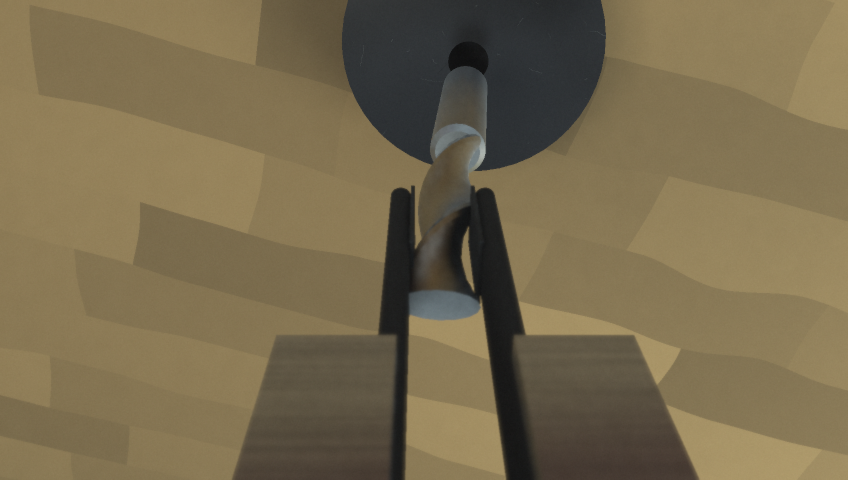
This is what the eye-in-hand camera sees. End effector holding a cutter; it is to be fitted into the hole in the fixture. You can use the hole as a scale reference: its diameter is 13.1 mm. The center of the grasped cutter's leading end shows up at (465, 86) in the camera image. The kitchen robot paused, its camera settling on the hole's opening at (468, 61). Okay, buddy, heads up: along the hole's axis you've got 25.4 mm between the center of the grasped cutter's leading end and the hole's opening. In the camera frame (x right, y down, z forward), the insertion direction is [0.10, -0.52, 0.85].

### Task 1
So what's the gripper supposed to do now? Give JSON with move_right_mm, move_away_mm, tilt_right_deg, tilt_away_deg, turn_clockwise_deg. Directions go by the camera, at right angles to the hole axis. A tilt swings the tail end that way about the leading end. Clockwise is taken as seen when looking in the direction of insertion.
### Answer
{"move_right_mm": 0.0, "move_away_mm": 0.1, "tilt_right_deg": 0, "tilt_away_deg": 0, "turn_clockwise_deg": 0}
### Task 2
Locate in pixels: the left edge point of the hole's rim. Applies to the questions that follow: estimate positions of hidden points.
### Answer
(448, 59)
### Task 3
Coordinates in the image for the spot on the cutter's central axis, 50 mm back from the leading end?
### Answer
(456, 158)
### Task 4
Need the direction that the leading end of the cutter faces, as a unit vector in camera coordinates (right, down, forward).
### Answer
[0.10, -0.52, 0.85]
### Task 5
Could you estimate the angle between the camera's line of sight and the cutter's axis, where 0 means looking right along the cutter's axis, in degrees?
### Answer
18 deg
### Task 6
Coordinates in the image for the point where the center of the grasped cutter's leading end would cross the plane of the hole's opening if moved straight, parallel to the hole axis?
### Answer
(468, 61)
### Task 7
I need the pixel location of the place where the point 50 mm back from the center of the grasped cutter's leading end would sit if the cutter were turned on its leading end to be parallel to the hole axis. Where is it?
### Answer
(457, 158)
